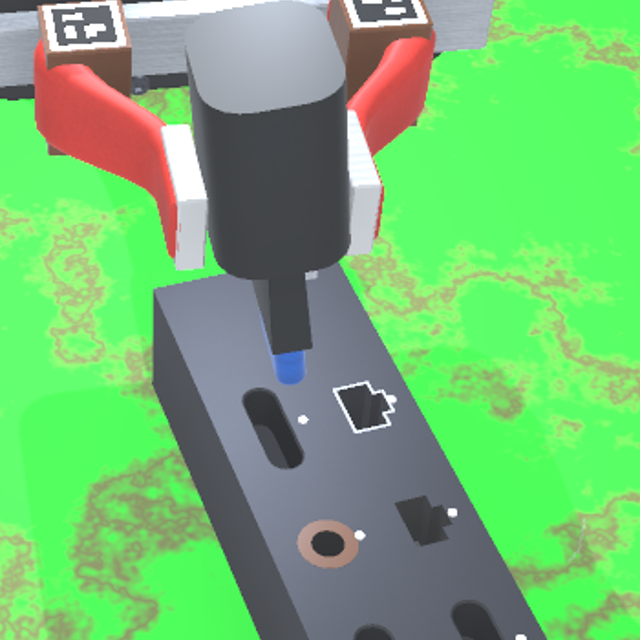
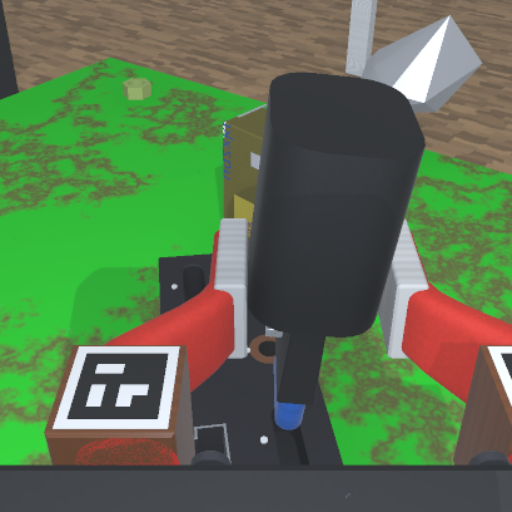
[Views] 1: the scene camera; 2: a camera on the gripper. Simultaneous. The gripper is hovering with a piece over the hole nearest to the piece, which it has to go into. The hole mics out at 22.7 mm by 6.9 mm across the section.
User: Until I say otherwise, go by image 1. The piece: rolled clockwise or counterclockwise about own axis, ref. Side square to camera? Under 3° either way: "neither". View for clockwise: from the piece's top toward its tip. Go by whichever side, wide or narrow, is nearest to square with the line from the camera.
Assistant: Counterclockwise
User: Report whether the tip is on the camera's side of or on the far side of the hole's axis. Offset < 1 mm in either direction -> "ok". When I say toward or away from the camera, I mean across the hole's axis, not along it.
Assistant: Far side
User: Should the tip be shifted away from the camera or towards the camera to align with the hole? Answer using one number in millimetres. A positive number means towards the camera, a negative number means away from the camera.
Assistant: 3.7
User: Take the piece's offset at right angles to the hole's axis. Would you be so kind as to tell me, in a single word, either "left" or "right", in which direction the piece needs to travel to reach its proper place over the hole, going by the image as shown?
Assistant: left
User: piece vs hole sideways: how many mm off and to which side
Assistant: 0.9 mm, right
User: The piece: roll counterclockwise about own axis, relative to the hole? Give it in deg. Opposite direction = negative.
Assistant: -8.7
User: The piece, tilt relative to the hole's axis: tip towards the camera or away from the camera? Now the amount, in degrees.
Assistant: Towards, 0.4°
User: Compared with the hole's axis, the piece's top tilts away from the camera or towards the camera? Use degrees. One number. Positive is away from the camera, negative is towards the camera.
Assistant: 0.4
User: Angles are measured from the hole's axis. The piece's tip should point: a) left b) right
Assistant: a
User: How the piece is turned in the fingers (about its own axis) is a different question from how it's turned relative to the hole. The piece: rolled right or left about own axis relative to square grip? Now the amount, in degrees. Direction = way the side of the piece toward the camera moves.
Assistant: Left, 0.1°
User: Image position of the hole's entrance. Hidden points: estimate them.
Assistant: (272, 427)
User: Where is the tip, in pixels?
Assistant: (283, 348)
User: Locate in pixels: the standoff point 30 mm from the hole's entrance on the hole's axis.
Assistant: (280, 327)
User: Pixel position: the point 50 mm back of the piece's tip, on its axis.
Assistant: (270, 159)
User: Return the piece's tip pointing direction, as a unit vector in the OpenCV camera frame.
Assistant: [0.11, 0.71, 0.70]
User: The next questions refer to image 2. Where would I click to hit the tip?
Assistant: (286, 393)
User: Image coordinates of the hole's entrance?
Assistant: (289, 437)
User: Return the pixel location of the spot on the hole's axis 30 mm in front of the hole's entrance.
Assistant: (295, 352)
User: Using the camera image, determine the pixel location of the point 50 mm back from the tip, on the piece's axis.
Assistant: (321, 222)
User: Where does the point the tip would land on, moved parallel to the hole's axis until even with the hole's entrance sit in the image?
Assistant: (283, 448)
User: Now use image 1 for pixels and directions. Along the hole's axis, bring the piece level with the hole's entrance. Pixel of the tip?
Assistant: (277, 414)
